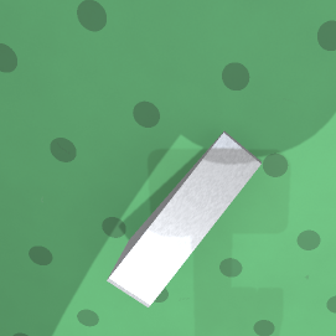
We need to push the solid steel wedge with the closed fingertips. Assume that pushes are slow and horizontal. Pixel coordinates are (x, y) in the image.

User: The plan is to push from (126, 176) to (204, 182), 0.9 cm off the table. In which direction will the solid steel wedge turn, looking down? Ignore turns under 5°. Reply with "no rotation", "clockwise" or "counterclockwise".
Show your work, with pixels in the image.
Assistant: In the image, it goes mostly right.
The center of mass is at (174, 229). Projected to the push's height, it's at (175, 225).
The push's line passes above the center of mass.
Pushing right, above the center of mass, turns it clockwise.
Answer: clockwise
